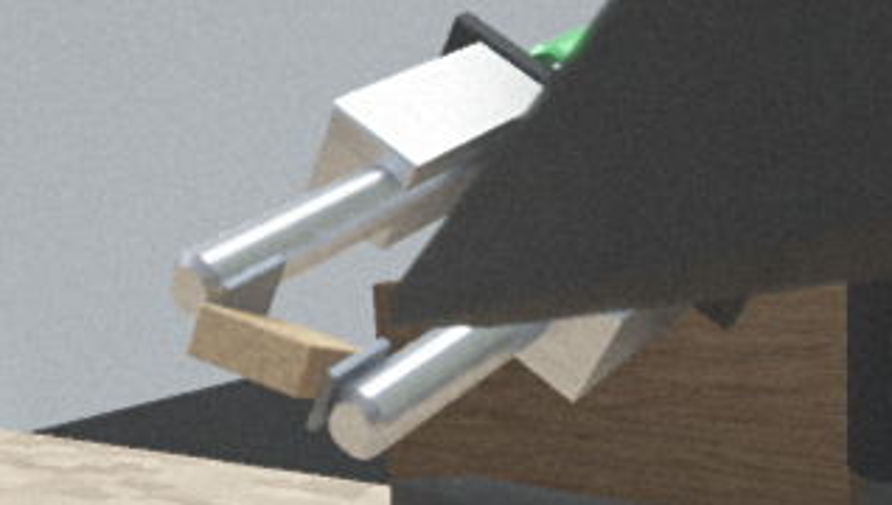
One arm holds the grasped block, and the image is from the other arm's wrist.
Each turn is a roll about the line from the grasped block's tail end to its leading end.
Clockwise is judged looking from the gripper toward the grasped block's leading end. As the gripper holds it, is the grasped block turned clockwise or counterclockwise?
clockwise

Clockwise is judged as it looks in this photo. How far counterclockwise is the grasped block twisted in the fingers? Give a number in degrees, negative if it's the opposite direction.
18
